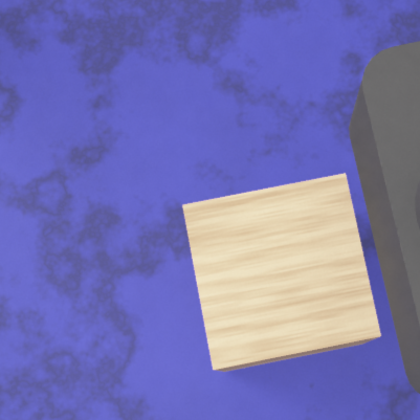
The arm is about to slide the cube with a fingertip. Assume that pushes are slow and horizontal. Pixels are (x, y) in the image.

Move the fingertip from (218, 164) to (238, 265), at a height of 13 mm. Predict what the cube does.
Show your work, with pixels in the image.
In the image, it goes mostly down.
The center of mass is at (280, 280). Projected to the push's height, it's at (280, 285).
The push's line passes left of the center of mass.
Pushing down, left of the center of mass, turns it counterclockwise.
Answer: It slides, and turns counterclockwise by about 10° (seen from above).
